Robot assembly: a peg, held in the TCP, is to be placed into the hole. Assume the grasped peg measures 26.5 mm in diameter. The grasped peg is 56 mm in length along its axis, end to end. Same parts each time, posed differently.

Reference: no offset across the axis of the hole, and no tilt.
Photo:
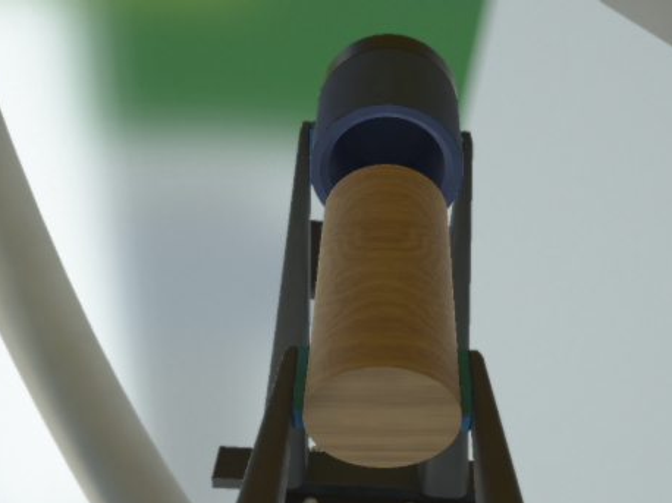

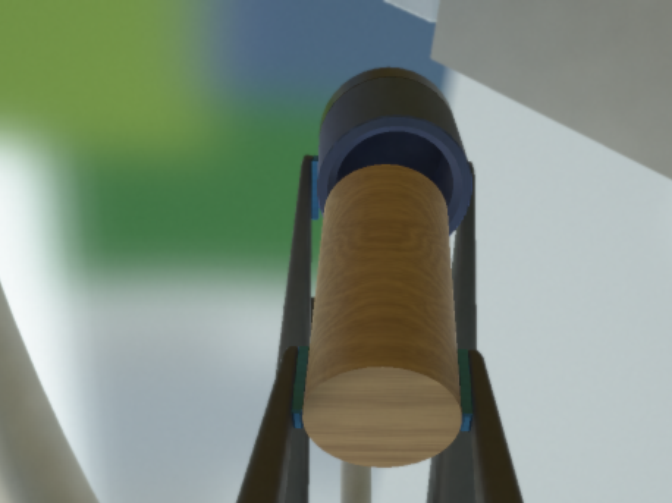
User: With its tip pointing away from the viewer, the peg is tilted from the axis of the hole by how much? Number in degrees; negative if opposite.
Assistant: -9
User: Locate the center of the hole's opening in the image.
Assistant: (394, 192)

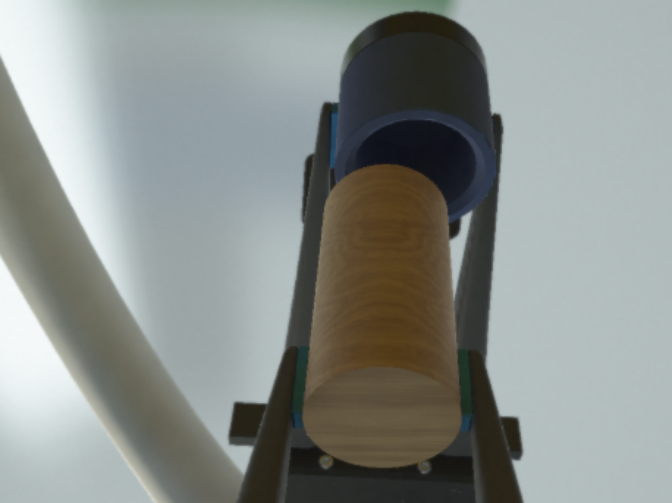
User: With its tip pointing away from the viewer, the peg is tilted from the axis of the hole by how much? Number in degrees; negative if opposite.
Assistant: 10
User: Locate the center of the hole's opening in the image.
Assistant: (414, 174)

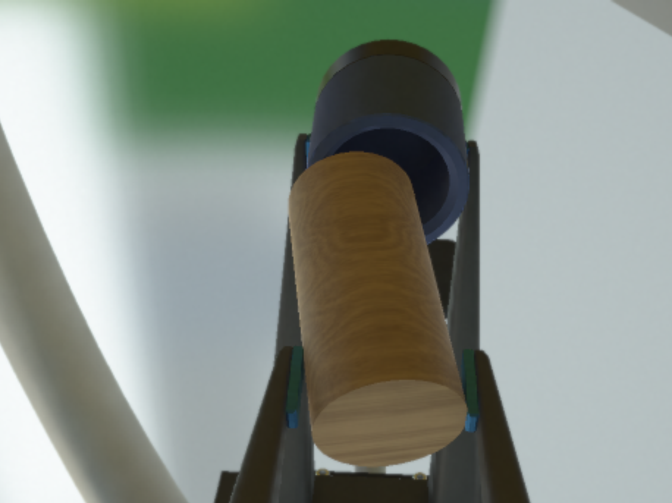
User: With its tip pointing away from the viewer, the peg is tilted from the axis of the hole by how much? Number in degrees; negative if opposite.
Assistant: -6
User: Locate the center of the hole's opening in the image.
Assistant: (386, 189)

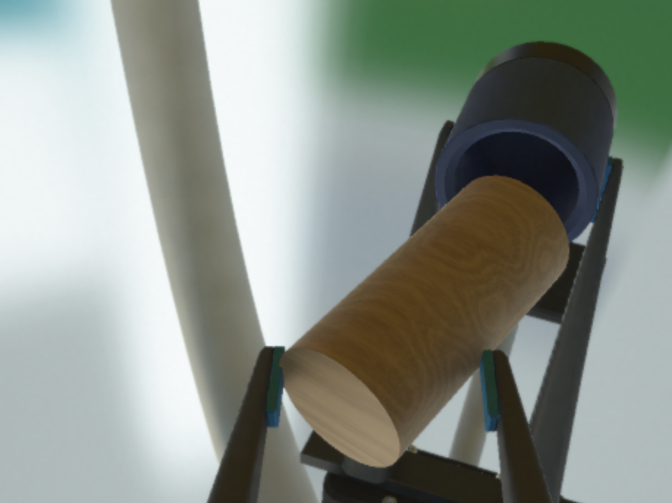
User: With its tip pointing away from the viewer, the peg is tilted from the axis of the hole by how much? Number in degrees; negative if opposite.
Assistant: -5
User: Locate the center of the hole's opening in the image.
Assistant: (513, 192)

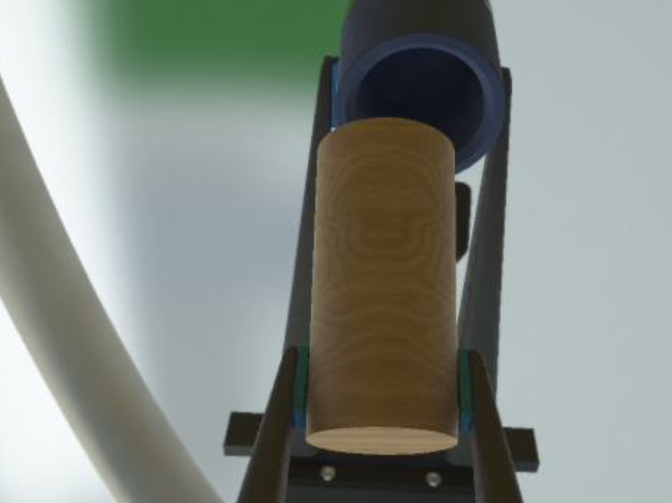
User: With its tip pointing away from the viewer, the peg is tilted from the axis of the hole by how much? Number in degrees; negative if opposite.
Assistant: -24
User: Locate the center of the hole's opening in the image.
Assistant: (419, 113)

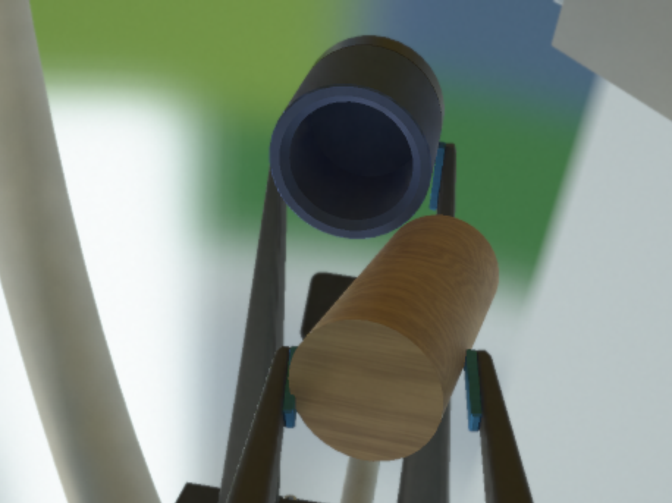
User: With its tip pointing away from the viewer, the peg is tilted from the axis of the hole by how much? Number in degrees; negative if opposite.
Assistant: 8
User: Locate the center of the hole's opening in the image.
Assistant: (349, 167)
